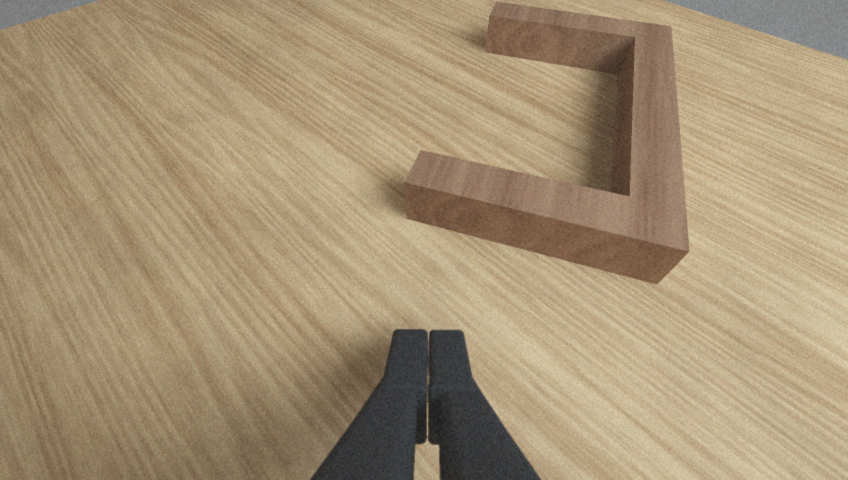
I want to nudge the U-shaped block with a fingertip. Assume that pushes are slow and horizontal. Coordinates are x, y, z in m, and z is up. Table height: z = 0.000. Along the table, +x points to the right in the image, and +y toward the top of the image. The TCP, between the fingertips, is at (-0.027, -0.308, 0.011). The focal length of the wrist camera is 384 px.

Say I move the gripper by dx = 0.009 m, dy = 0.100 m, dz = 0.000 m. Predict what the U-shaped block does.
It slides, and turns clockwise by about 20° (seen from above).

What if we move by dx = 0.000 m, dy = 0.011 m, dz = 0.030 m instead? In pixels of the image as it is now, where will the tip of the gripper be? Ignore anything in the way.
(429, 258)

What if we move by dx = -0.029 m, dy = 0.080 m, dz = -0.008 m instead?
(357, 172)
